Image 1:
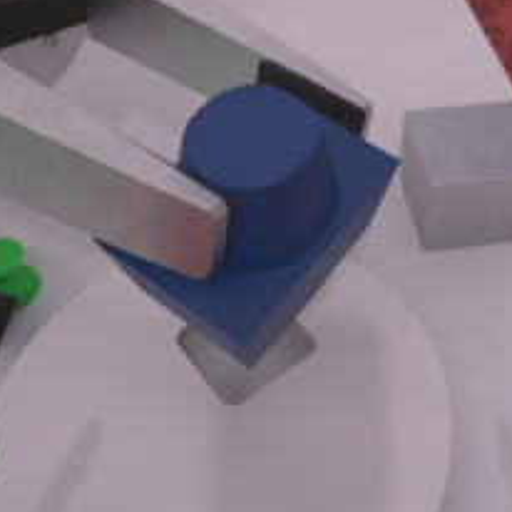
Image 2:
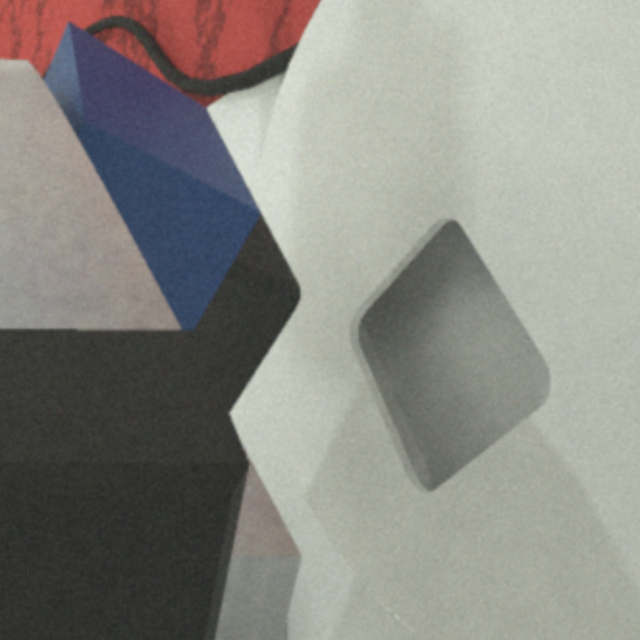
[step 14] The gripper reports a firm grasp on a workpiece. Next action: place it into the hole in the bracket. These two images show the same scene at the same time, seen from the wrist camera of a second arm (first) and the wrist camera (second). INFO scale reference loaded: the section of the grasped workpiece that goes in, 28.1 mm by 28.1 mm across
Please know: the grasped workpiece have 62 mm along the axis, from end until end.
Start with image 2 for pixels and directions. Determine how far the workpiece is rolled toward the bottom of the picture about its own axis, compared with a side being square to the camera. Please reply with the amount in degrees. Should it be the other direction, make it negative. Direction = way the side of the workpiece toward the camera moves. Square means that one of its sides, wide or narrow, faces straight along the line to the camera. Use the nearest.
30
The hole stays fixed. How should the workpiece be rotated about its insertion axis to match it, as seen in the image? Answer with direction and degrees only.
clockwise 15 degrees
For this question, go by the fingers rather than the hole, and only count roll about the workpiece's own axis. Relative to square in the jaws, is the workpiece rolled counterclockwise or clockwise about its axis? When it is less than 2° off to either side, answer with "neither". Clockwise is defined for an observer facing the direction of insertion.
neither
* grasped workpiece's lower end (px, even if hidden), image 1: (261, 281)
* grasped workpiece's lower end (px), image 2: (236, 311)
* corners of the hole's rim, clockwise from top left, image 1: (170, 334), (260, 279), (322, 346), (230, 412)
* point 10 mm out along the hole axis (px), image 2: (375, 344)
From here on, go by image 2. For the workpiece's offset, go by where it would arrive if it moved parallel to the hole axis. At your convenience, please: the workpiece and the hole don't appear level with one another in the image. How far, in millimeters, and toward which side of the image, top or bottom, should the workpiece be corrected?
Toward the bottom, 2 mm
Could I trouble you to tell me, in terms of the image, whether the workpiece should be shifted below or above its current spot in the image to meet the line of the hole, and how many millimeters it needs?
Below, 2 mm
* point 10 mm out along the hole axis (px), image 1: (243, 319)
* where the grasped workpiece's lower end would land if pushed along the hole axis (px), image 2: (404, 335)
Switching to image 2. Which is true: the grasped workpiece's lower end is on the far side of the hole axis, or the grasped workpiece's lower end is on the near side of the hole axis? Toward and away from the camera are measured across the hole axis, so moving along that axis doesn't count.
far side
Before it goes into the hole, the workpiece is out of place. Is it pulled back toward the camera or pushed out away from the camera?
Pushed out
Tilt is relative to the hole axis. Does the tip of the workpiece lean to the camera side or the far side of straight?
It leans to the camera side, by 3°.
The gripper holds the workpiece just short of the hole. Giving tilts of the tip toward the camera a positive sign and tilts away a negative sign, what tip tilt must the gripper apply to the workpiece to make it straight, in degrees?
-3°
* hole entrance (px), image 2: (433, 352)
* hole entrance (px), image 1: (246, 340)
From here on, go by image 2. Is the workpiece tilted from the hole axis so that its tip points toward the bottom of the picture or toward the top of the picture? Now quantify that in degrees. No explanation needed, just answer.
down, 10°
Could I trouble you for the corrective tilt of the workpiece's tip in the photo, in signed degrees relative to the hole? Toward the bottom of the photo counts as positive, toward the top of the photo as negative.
-10°
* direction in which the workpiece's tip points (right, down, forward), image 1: [-0.07, 0.64, 0.77]
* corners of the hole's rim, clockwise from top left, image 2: (448, 206), (563, 389), (418, 502), (343, 326)
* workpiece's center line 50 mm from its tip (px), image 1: (253, 168)
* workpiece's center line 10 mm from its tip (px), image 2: (177, 291)
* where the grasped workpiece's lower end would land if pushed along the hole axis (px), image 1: (268, 346)
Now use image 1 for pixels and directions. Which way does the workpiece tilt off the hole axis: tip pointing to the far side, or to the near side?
far side
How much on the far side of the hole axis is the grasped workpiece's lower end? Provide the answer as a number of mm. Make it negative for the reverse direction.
-3
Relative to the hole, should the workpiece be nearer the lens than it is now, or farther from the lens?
Farther
